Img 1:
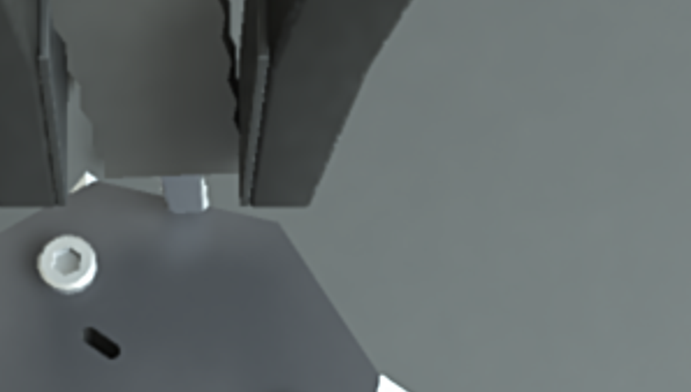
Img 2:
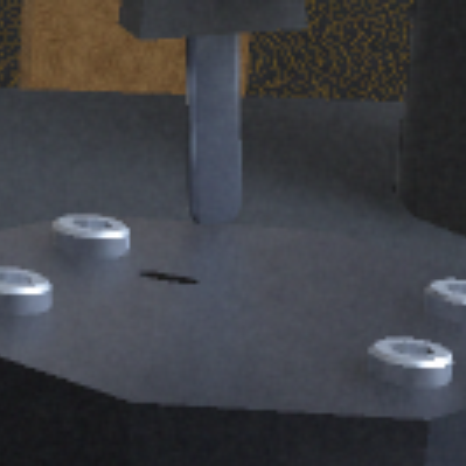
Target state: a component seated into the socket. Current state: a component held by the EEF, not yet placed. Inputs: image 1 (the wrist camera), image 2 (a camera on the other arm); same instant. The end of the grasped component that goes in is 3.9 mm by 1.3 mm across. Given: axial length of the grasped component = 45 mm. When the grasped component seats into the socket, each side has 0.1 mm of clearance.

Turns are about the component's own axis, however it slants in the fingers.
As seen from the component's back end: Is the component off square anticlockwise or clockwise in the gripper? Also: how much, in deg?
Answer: 0.1° anticlockwise

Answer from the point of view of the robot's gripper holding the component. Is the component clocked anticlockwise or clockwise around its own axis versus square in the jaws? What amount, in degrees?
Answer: 0.1° anticlockwise

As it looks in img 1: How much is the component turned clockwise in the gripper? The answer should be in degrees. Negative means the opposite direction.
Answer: -0.1
